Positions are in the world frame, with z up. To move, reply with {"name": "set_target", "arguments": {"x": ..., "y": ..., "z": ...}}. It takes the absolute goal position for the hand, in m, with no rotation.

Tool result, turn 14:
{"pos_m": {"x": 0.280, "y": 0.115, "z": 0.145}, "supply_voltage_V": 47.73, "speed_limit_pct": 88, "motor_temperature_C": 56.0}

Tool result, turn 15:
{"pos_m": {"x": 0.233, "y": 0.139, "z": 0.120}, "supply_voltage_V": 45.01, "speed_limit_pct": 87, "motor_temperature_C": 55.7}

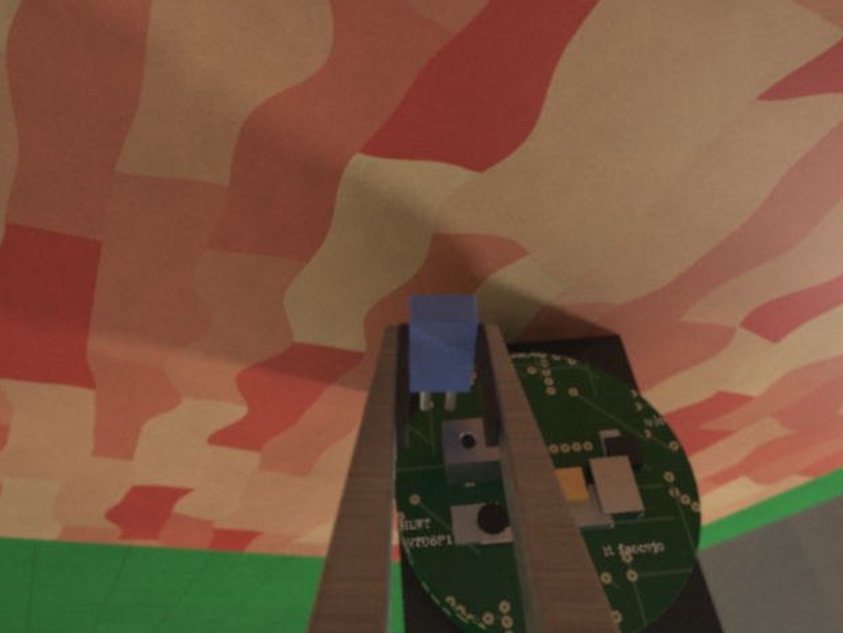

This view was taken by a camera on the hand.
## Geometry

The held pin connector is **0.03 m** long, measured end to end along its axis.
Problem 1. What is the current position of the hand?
{"x": 0.233, "y": 0.139, "z": 0.120}
